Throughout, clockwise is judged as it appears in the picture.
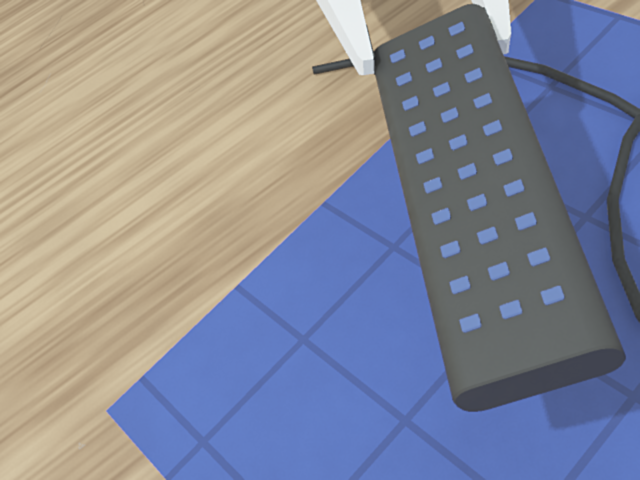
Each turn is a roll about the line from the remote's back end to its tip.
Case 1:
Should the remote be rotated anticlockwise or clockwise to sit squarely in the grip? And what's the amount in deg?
clockwise, 21 degrees
